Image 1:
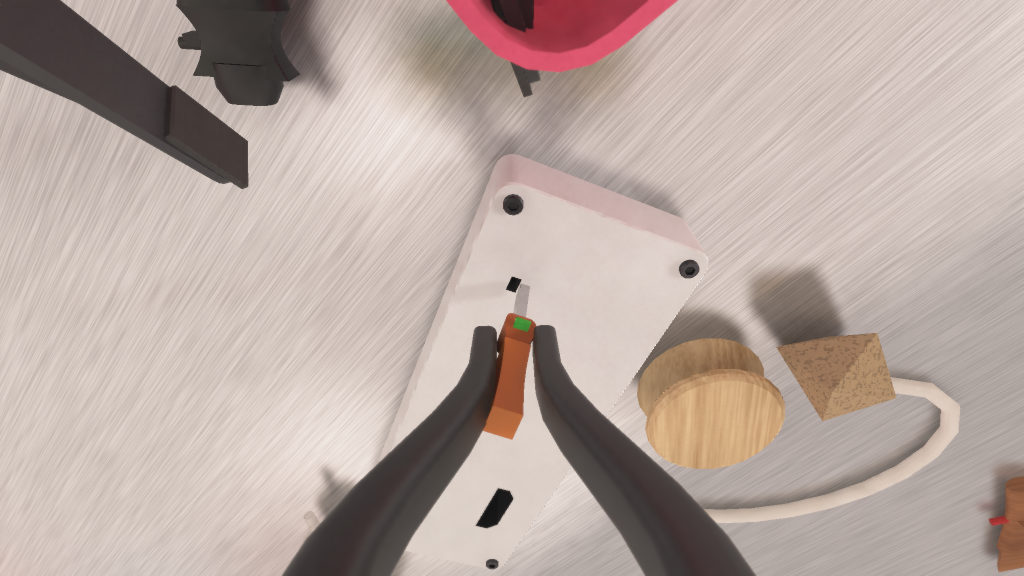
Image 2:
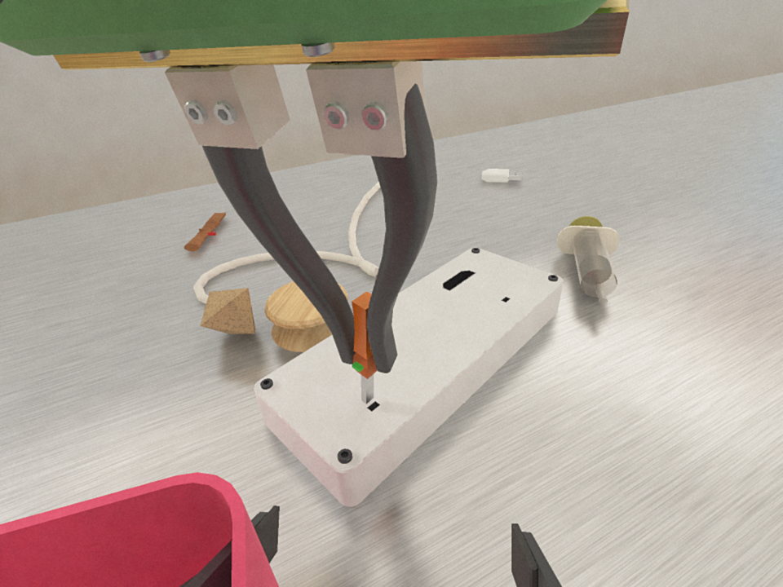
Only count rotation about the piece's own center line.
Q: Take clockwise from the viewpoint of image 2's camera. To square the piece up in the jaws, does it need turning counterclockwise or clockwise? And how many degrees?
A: Counterclockwise, 19°
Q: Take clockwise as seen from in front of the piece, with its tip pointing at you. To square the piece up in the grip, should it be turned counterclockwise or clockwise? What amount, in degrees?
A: Clockwise, 19°
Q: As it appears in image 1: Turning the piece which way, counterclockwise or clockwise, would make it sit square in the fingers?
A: Counterclockwise
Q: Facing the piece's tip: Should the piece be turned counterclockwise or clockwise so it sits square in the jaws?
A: Clockwise
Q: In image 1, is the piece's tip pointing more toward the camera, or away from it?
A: Away
